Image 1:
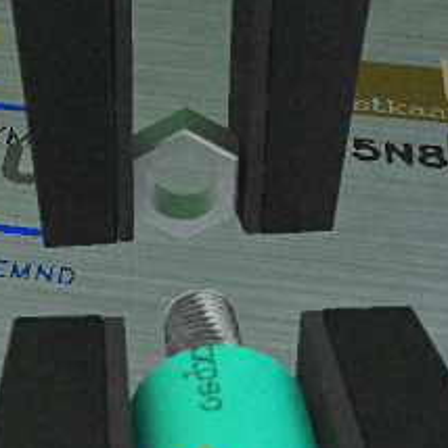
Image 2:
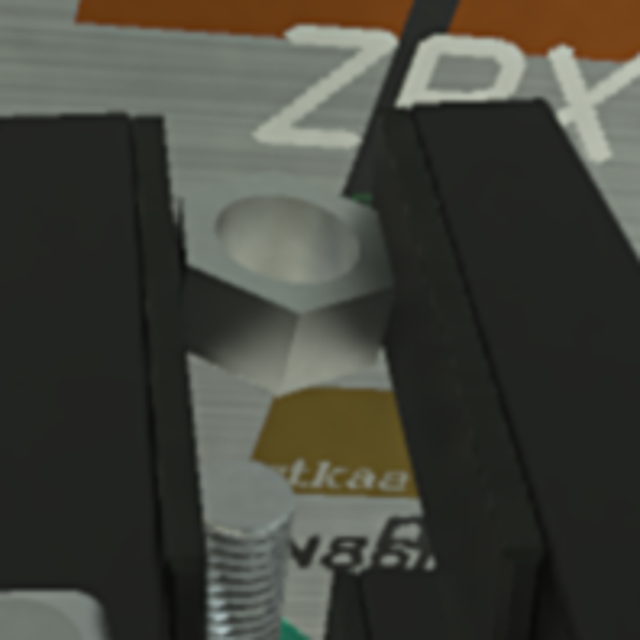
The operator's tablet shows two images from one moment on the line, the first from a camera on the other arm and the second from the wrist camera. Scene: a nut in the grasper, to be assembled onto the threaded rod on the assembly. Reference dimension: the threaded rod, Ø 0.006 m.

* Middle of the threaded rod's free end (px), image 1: [199, 317]
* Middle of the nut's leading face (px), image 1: [183, 187]
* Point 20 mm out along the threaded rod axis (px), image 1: [181, 210]
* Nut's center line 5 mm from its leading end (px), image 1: [184, 162]
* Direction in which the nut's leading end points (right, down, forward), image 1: [-0.12, 0.57, -0.81]
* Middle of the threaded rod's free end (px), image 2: [241, 492]
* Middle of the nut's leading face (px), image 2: [267, 322]
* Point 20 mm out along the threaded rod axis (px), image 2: [271, 183]
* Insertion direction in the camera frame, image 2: [-0.02, 0.85, 0.52]
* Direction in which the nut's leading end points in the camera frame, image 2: [-0.11, 0.83, 0.54]
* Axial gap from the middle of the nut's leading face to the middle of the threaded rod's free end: 15.1 mm
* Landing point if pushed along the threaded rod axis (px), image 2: [243, 555]
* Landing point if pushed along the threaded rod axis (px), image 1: [197, 267]
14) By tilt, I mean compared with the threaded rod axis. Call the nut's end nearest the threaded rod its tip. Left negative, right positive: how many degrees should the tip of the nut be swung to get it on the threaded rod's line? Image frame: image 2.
6°
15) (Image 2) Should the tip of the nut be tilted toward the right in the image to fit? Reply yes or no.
yes
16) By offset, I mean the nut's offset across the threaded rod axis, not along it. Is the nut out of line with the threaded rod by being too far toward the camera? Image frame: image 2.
Yes
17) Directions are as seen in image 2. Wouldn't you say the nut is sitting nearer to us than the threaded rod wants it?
Yes
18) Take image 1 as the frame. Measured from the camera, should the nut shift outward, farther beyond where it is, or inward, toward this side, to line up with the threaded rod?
Outward
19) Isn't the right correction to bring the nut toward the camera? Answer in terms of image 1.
No
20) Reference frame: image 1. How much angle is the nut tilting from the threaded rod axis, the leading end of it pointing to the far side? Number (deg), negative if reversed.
+1
